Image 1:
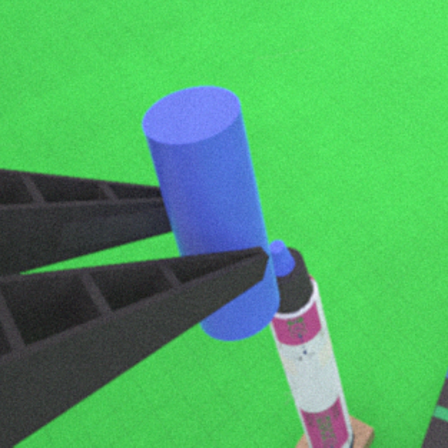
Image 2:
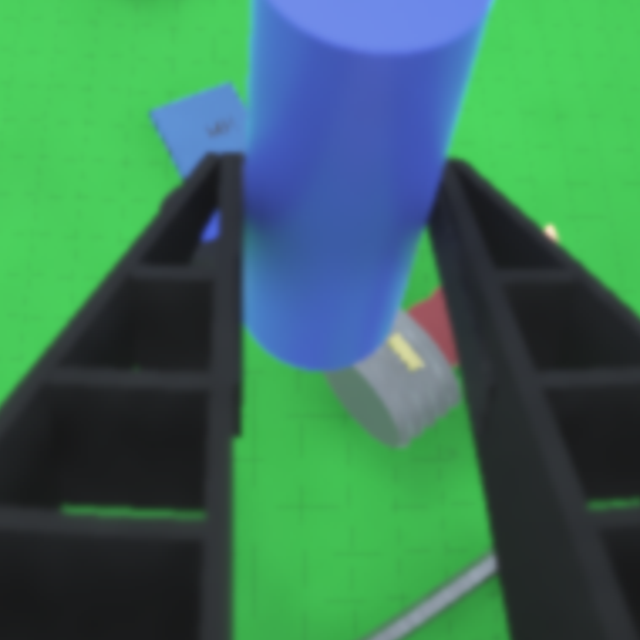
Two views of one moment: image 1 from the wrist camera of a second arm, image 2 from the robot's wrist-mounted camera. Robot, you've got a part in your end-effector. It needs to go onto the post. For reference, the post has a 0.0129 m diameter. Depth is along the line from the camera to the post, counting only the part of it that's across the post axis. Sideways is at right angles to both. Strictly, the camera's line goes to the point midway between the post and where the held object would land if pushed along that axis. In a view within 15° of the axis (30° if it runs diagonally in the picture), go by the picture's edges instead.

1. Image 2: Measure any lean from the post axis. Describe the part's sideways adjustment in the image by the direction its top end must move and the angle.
Right, 6°
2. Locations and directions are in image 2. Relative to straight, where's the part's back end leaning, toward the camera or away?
It's leaning away from the camera.
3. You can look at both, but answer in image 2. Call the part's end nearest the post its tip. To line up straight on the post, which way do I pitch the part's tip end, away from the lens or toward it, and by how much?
Away from the lens, 4°
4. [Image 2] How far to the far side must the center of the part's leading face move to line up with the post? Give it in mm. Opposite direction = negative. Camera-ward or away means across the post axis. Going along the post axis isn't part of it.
13.5
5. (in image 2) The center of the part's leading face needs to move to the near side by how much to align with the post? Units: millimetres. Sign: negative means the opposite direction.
-13.5
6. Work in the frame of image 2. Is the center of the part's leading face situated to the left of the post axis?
no
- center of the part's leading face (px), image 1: (239, 307)
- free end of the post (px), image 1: (276, 246)
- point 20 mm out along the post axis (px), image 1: (261, 194)
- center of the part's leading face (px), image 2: (318, 300)
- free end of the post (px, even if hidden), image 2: (204, 191)
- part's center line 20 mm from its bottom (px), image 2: (334, 208)
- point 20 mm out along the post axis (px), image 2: (216, 107)
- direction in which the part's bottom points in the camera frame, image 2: [-0.07, 0.64, 0.77]
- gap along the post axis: 6.9 mm
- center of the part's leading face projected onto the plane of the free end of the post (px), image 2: (309, 321)
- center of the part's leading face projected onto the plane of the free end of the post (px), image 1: (245, 324)
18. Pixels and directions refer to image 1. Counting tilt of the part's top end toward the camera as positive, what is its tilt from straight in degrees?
-6°
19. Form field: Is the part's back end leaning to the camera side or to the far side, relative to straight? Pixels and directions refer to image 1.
The back end leans 6° to the far side.
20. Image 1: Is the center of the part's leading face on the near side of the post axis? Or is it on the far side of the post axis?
near side
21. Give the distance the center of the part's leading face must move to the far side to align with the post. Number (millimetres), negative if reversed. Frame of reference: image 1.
17.6
